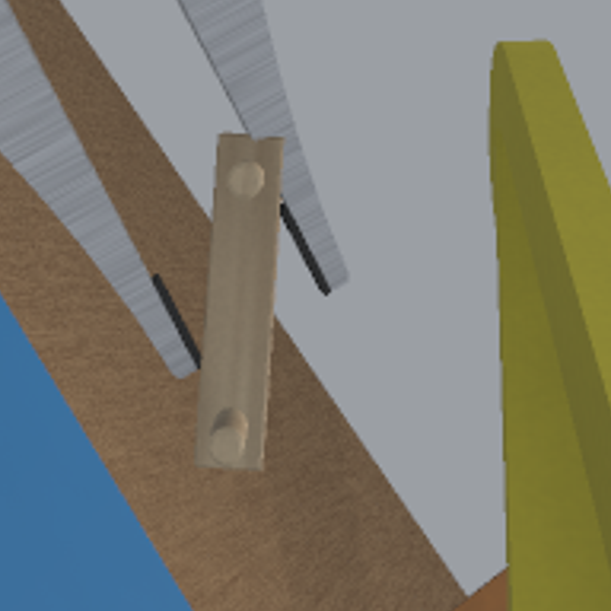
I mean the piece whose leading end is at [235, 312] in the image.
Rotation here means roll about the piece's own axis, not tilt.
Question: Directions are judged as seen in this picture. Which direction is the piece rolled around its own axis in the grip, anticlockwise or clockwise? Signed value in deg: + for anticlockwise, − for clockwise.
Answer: -32.3
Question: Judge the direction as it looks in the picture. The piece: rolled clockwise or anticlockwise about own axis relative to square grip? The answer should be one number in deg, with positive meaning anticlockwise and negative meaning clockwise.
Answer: -32.3
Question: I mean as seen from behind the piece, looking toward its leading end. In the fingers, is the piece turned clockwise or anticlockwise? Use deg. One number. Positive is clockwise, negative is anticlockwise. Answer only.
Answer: -32.3
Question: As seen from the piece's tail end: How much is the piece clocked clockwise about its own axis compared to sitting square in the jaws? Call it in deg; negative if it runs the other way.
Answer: -32.3
